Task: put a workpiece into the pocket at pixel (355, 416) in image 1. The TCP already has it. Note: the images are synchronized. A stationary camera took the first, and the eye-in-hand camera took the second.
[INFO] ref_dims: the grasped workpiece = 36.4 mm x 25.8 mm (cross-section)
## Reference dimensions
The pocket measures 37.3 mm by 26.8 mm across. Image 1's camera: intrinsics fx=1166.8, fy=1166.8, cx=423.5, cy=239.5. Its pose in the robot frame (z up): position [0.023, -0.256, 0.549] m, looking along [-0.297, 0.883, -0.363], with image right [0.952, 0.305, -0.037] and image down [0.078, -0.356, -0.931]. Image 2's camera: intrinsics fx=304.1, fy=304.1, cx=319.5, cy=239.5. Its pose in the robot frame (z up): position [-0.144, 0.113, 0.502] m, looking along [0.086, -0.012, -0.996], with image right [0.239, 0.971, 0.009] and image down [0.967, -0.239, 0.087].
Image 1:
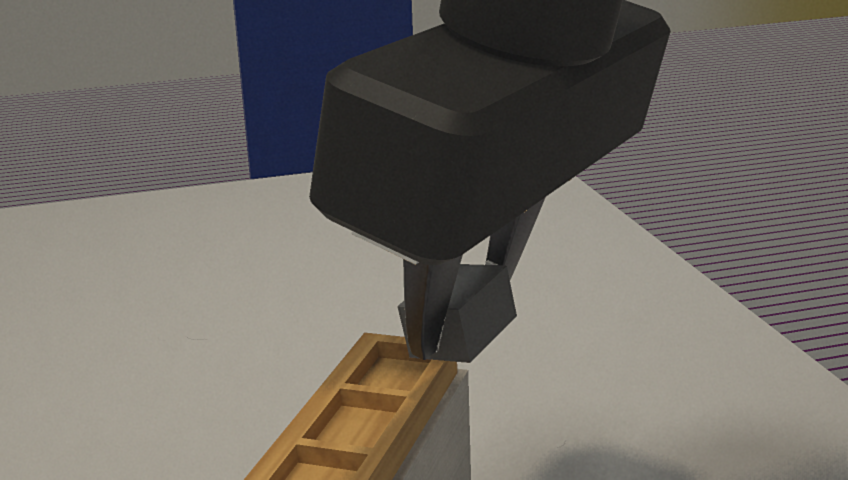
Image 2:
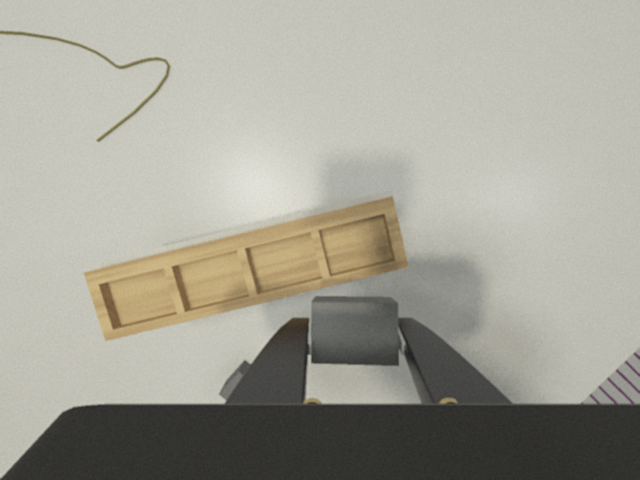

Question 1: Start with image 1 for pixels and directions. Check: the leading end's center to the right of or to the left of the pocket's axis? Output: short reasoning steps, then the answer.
Leading end at (464, 337), pocket at (355, 416)
Gap along the axis ≈ 22.2 mm
Pushed straight in, it lands at (465, 390)
Its miss has a component of 111.2 px to the right
Scale that way ≈ 2.7 px/mm
Offset = 111.2 / 2.7 = 41.2 mm
Answer: Right

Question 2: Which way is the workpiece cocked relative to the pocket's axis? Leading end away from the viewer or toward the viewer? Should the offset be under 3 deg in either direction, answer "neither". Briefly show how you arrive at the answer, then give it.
Leading end at (464, 337)
10 mm back along its center line: (459, 313)
If it were straight, that would be at (463, 312)
The difference has a component of 0.2 px away from the viewer
At about 1.16 px/mm, that's 0.2 / 1.16 = 0.2 mm
Its rear end leans asin(0.2 / 10) = 1° that way, so its leading end points toward the viewer
Answer: neither

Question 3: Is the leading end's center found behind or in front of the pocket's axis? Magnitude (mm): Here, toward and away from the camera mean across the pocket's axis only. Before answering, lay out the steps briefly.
Leading end at (464, 337), pocket at (355, 416)
Gap along the axis ≈ 22.2 mm
Pushed straight in, it lands at (465, 390)
Its miss has a component of 20.9 px away from the viewer
Scale that way ≈ 1.33 px/mm
Offset = 20.9 / 1.33 = 15.7 mm
Answer: 15.7 mm behind

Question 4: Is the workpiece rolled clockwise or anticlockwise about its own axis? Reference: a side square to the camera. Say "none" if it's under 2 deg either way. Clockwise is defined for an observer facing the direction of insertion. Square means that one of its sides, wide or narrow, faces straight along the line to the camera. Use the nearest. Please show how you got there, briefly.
Across its leading end, its midline runs from (436, 335) to (493, 339)
Square to the camera, that would run from (431, 344) to (497, 330)
So it's rolled about 35° clockwise
Answer: Clockwise

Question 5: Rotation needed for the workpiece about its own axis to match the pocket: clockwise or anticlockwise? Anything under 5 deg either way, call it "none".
Anticlockwise

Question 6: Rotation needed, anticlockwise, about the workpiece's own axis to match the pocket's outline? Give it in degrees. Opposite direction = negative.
14

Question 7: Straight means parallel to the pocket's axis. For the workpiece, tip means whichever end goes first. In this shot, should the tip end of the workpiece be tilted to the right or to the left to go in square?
It should be tilted to the left.

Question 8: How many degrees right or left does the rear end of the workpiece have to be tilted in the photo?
10° right.
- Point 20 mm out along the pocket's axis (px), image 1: (352, 367)
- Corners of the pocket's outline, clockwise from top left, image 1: (340, 388), (406, 396), (372, 447), (301, 437)
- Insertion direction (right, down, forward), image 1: [0.04, 0.93, 0.36]
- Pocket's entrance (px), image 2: (283, 263)
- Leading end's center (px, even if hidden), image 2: (352, 323)
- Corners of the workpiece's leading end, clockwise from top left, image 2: (316, 296), (389, 297), (389, 350), (316, 348)
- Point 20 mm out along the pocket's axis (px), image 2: (279, 270)
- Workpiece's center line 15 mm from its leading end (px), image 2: (353, 329)
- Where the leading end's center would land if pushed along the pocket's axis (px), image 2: (348, 308)

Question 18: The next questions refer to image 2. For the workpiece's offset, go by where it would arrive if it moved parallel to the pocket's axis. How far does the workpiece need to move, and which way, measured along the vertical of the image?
25.7 mm toward the top

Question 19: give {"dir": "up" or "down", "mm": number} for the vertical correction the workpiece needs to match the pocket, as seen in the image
{"dir": "up", "mm": 25.7}

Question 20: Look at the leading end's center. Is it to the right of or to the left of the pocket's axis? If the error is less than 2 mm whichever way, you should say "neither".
Right

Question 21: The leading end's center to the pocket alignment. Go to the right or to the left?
Left
